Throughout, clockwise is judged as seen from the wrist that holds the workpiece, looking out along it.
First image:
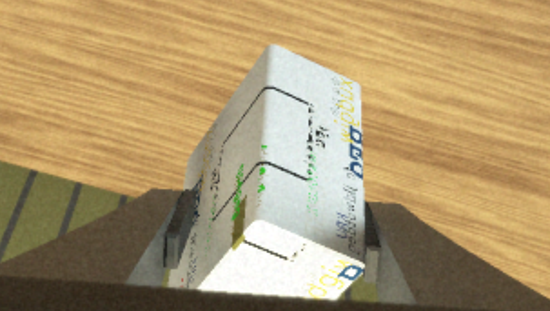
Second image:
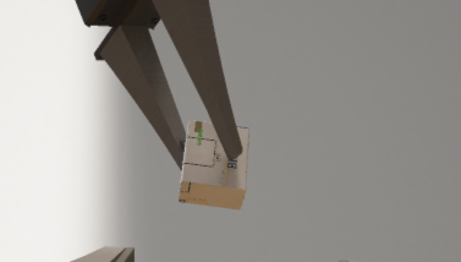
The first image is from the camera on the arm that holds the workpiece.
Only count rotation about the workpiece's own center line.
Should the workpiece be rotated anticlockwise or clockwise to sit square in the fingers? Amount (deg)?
Anticlockwise, 27°
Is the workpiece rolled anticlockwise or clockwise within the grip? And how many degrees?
Clockwise, 27°
